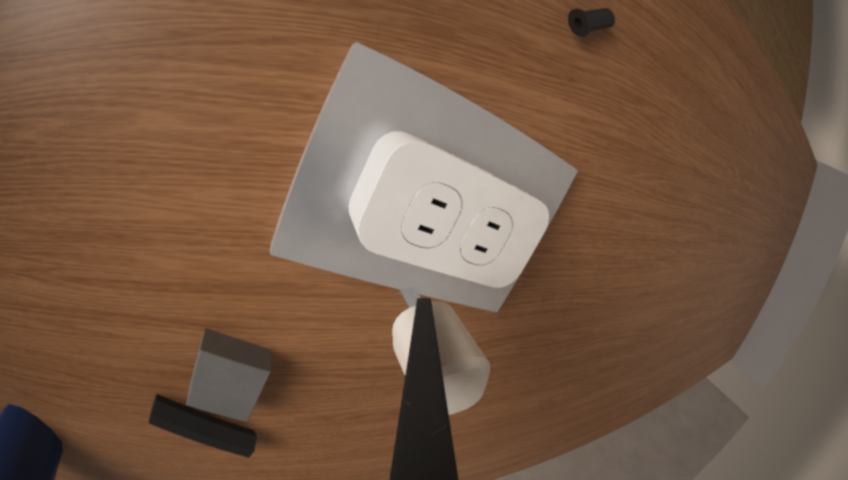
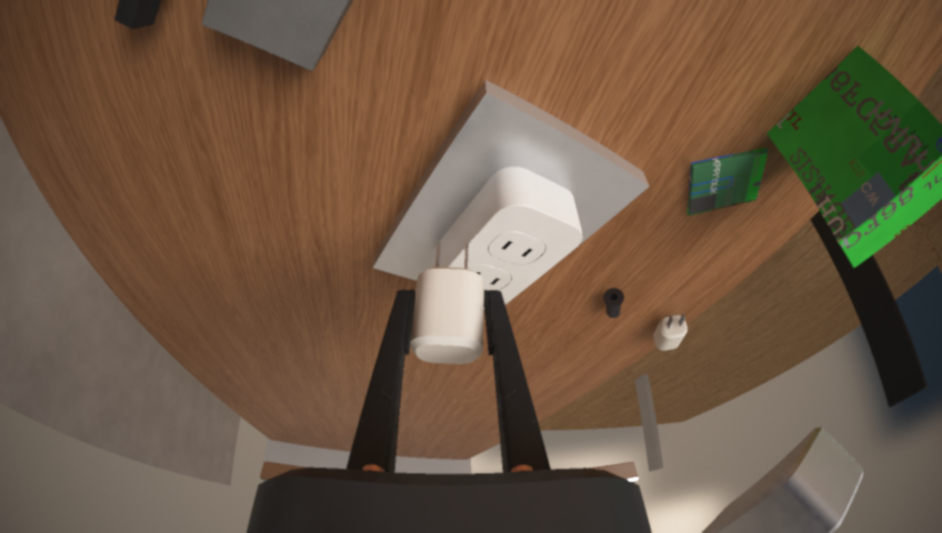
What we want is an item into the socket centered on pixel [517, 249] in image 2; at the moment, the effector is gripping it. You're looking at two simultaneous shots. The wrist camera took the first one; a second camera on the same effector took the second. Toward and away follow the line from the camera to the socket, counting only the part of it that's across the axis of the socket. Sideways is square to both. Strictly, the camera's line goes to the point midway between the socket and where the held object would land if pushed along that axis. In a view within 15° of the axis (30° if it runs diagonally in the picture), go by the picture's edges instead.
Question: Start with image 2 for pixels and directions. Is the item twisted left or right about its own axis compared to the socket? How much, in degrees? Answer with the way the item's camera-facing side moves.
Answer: left, 27.2 degrees

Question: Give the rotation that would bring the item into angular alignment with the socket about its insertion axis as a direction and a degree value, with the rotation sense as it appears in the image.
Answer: clockwise 27.2 deg

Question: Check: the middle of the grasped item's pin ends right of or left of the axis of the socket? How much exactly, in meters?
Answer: left, 0.031 m

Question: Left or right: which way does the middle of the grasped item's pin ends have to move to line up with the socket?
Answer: right

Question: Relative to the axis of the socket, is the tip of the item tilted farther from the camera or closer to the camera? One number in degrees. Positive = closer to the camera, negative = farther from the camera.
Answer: 1.2

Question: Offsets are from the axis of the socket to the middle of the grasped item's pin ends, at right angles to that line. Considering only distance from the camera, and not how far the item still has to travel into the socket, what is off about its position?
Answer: It is too close to the camera

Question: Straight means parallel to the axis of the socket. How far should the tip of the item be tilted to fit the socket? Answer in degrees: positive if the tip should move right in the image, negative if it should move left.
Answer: -2.3°

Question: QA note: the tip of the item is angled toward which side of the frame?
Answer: Right
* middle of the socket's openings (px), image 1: (432, 216)
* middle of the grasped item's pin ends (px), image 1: (407, 300)
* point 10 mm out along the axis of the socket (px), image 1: (441, 225)
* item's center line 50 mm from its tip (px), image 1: (454, 387)
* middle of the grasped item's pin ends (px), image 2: (453, 246)
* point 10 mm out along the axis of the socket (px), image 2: (518, 264)
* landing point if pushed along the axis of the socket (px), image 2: (453, 228)
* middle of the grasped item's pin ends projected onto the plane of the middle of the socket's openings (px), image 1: (400, 286)

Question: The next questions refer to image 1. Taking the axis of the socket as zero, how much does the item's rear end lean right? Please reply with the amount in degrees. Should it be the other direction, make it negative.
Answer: 0.2

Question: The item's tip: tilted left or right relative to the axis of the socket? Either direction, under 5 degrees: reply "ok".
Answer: ok
